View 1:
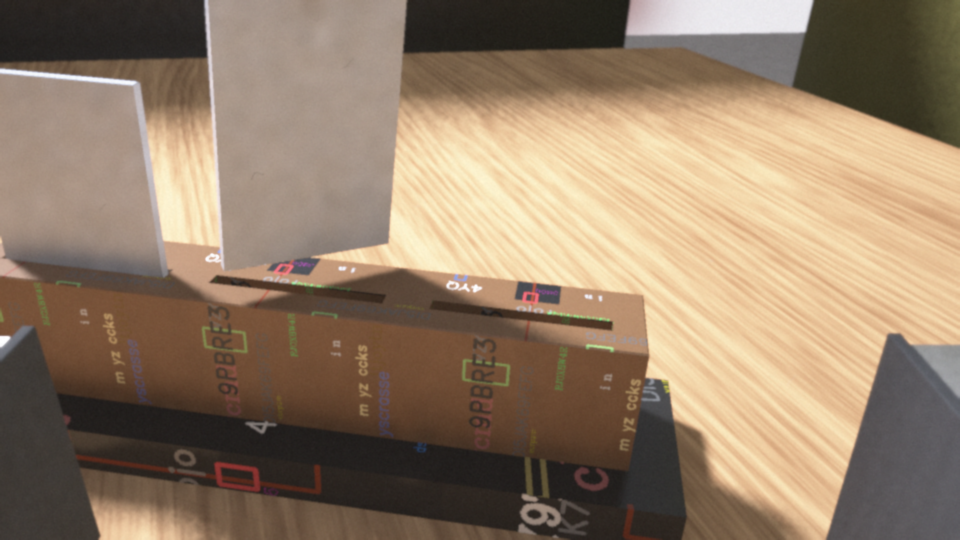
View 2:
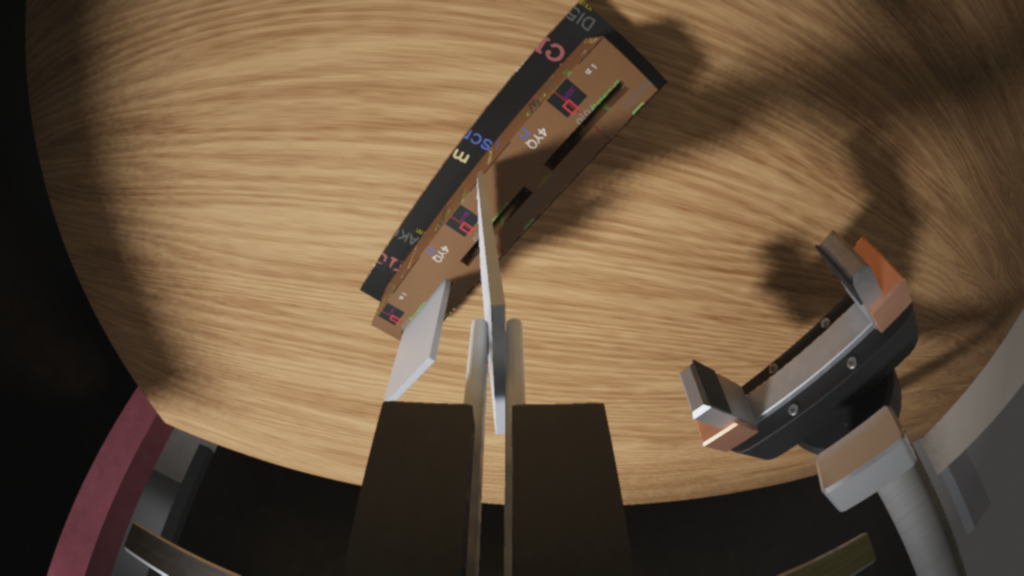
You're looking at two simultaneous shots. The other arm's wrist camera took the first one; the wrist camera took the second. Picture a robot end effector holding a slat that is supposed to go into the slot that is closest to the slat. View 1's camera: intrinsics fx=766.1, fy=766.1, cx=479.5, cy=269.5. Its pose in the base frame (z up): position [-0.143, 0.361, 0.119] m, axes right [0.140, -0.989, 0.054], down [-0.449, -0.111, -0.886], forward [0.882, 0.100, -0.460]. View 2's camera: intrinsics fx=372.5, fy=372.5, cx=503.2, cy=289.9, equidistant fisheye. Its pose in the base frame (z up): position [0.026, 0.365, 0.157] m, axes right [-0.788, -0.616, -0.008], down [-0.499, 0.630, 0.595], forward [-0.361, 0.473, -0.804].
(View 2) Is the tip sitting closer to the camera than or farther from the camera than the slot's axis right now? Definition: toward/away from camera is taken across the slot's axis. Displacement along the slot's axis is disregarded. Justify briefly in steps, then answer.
View 2: tip at x=482, y=224, slot at x=494, y=228
View 1: tip at x=309, y=254, slot at x=297, y=288
Let g be the gap along the axis, d the offset away from view 2's camera, and s the offset to the right in view 2
s ≈ -4.2 mm
In view 2 it looks -1.0 mm out along the axis: 0.45 g + 0.89 d + 0.03 s = -1.0
In view 1 it looks 7.1 mm out along the axis: 0.88 g - 0.09 d - 0.47 s = 7.1
Solving: g = 5.4 mm, d = -3.7 mm
Answer: Closer

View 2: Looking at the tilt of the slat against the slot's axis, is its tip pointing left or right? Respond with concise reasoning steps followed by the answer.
Tip at x=482, y=224
50 mm back along its center line: x=492, y=320
If it were straight, that would be at x=469, y=325
The difference has a component of 22.5 px right
At about 4.48 px/mm, that's 22.5 / 4.48 = 5.0 mm
Its tail end leans asin(5.0 / 50) = 6° that way, so its tip points left
Answer: Left

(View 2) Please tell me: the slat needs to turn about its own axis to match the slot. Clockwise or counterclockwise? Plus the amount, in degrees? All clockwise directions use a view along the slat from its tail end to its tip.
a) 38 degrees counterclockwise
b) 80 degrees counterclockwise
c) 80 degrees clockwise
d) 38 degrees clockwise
d

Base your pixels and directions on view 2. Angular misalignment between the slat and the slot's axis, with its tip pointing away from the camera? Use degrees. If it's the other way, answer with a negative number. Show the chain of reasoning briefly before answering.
Tip at x=482, y=224
50 mm back along its center line: x=492, y=320
If it were straight, that would be at x=469, y=325
The difference has a component of 5.6 px closer to the camera
At about 3.34 px/mm, that's 5.6 / 3.34 = 1.7 mm
Its tail end leans asin(1.7 / 50) = 2° that way, so its tip points farther from the camera
Answer: 2
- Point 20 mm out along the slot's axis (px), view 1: x=291, y=200
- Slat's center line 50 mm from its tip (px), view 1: x=311, y=17
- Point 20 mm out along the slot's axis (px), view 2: x=492, y=257
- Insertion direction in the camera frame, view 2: [0.01, -0.59, 0.80]
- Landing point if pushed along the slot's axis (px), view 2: x=483, y=217
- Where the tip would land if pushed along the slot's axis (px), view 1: x=310, y=277
